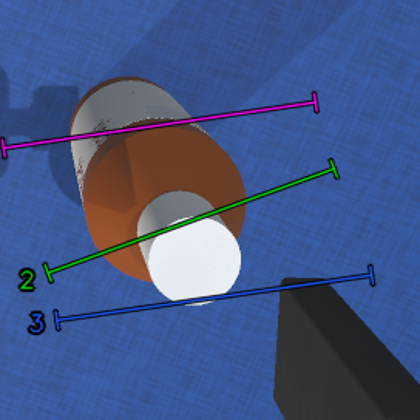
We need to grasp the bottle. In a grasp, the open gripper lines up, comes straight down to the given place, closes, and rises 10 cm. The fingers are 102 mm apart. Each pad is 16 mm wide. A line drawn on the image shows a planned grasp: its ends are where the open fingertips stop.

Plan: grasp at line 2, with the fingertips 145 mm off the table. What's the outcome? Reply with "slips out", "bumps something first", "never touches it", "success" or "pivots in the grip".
success
